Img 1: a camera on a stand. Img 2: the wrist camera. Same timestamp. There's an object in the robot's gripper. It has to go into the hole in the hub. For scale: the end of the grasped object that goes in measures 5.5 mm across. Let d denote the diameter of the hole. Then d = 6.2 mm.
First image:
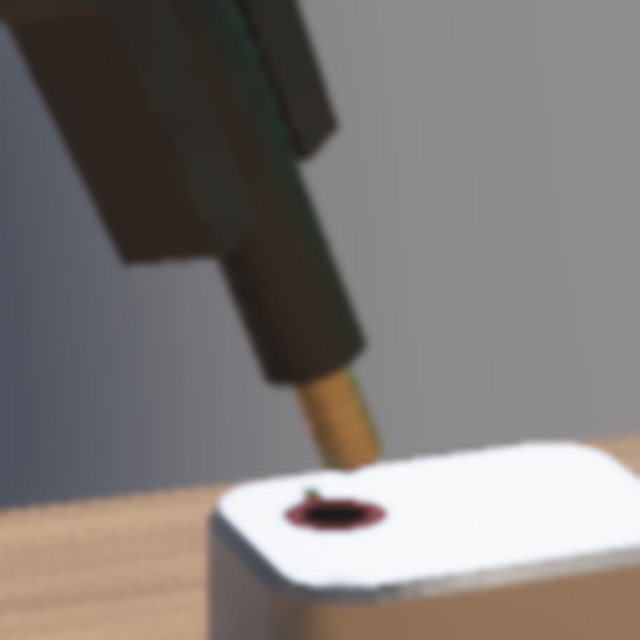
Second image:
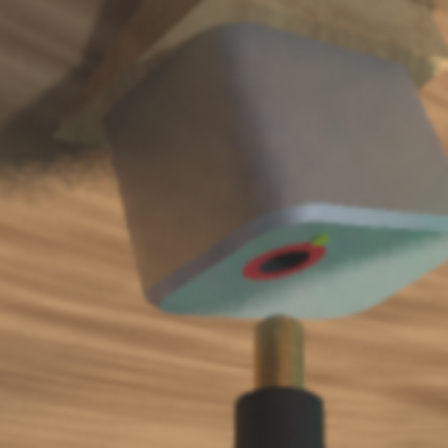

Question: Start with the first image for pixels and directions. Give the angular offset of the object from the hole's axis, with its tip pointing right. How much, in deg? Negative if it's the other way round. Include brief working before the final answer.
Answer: Tip at (357, 464)
30 mm back along its center line: (239, 168)
If it were straight, that would be at (359, 132)
The difference has a component of 118.8 px left
At about 12.0 px/mm, that's 118.8 / 12.0 = 9.9 mm
Its back end leans asin(9.9 / 30) = 19° that way, so its tip points right
Answer: +19
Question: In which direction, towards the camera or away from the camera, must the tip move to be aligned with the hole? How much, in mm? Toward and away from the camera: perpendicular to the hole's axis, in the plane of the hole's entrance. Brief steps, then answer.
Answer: The first image: tip at (357, 464), hole at (335, 514)
The second image: tip at (278, 322), hole at (284, 261)
Let g be the gap along the axis, d the offset away from the first image's camera, and s the offset to the right in the first image
s ≈ 1.9 mm
In the first image it looks 4.4 mm out along the axis: 0.93 g + 0.36 d = 4.4
In the second image it looks -2.8 mm across the axis (right is positive): 0.94 d + 0.34 s = -2.8
Solving: g = 6.2 mm, d = -3.7 mm
Answer: away, 3.7 mm
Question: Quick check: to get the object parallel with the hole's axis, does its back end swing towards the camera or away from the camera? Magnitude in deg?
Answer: away, 8 degrees
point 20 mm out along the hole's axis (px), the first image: (336, 299)
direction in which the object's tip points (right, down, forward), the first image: [0.28, 0.87, 0.41]
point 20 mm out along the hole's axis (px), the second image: (339, 420)
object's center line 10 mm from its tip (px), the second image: (279, 397)
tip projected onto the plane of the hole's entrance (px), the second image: (263, 276)
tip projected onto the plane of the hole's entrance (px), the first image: (356, 529)
